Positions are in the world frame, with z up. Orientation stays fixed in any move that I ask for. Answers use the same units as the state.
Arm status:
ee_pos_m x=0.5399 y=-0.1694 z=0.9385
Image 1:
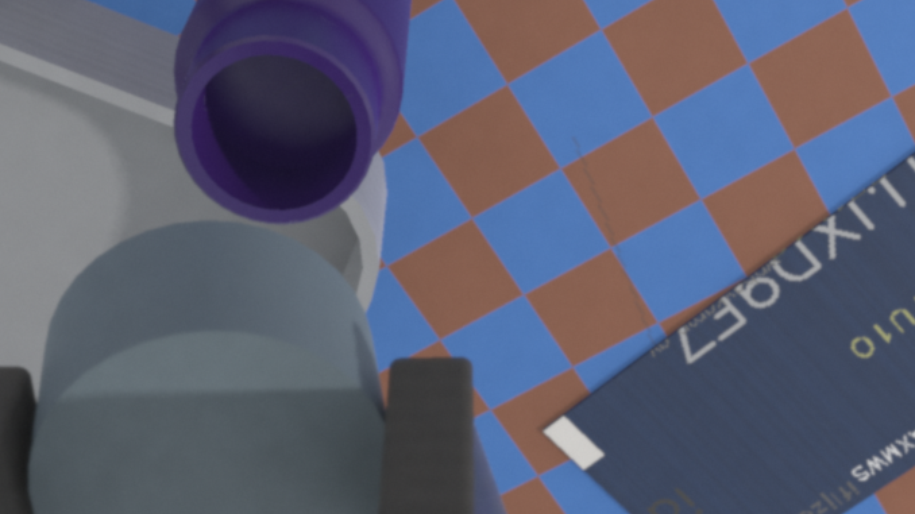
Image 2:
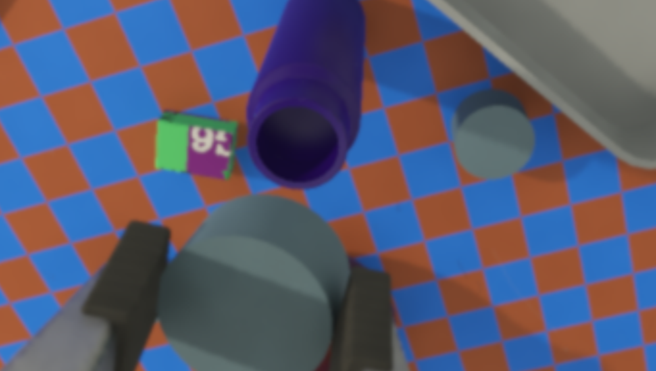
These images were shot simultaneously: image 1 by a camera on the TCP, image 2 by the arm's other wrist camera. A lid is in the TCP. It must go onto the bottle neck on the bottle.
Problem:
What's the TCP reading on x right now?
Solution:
0.5399
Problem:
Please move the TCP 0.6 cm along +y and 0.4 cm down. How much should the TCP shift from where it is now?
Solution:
x=0.0000 y=0.0060 z=-0.0040
